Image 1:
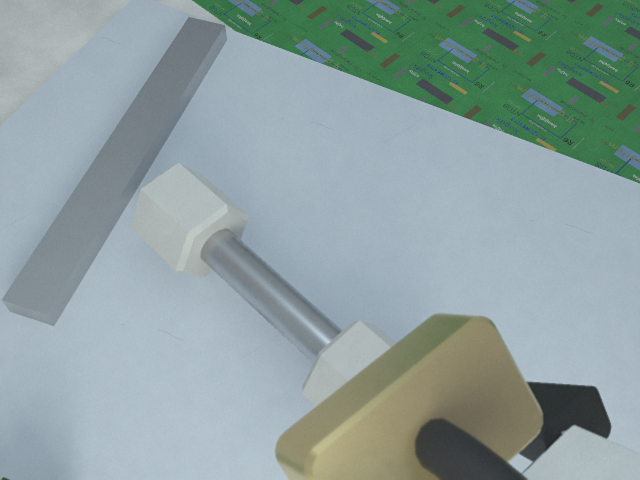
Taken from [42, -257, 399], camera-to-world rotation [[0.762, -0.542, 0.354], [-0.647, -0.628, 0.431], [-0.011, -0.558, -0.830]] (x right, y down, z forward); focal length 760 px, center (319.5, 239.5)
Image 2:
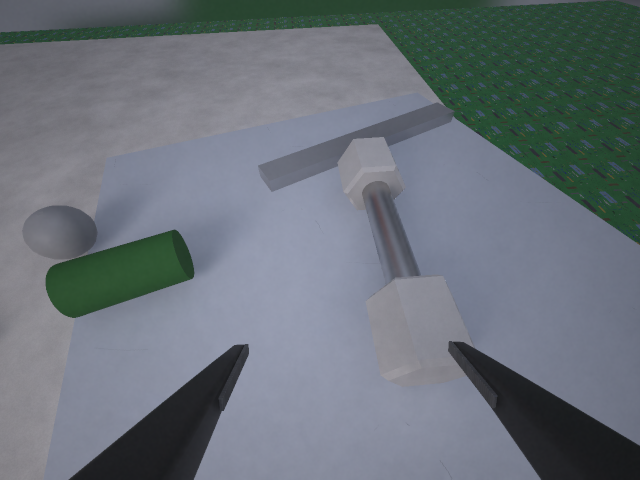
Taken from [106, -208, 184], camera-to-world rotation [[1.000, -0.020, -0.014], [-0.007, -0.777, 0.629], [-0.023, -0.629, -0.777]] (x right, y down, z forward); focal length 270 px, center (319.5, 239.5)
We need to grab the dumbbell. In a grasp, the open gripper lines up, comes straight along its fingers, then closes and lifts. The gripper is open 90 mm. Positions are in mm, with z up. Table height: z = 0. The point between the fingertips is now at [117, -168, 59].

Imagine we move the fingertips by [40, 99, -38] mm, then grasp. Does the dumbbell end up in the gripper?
Yes

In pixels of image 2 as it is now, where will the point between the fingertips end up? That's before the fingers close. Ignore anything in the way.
[386, 233]

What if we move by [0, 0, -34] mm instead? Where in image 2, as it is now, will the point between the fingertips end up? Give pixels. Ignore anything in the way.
[344, 367]

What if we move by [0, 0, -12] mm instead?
[346, 355]
